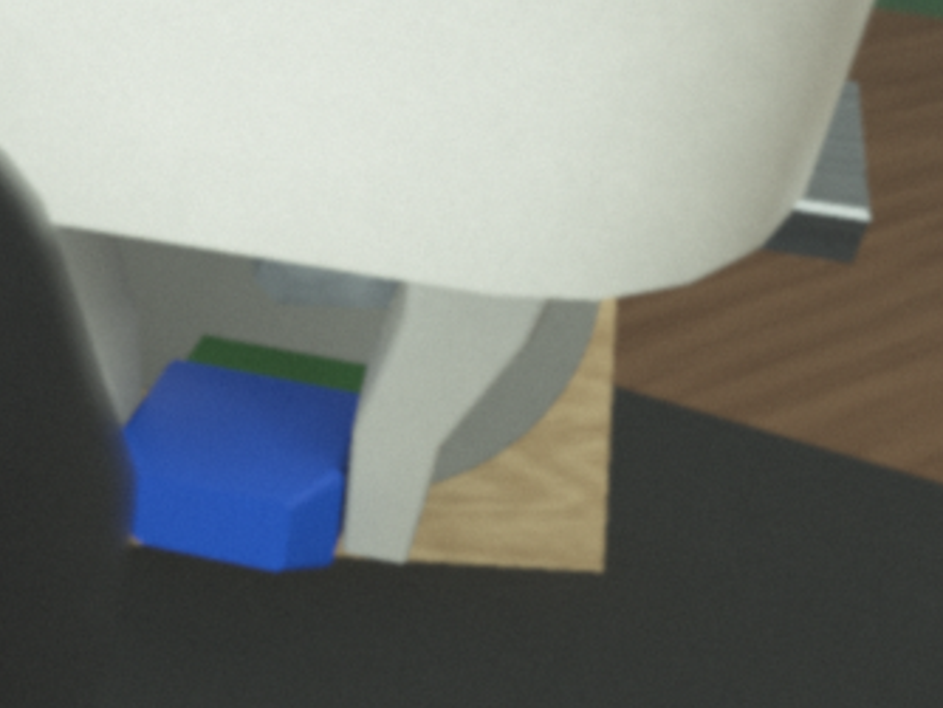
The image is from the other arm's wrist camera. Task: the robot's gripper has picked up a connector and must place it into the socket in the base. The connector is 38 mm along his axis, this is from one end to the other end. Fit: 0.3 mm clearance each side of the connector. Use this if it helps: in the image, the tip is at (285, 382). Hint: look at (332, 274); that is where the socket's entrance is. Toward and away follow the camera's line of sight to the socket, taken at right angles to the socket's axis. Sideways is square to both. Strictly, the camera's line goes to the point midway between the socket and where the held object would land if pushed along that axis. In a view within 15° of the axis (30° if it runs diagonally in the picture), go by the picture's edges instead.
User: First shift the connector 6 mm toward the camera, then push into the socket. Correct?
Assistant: Not yet. Roll the connector 8° counterclockwise, as seen from its back end. Then make that move, and slide it straight in.
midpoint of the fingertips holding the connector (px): (241, 488)
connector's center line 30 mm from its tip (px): (230, 487)
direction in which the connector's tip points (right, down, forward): [0.20, -0.36, 0.91]
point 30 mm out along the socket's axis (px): (298, 352)
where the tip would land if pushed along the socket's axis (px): (318, 307)
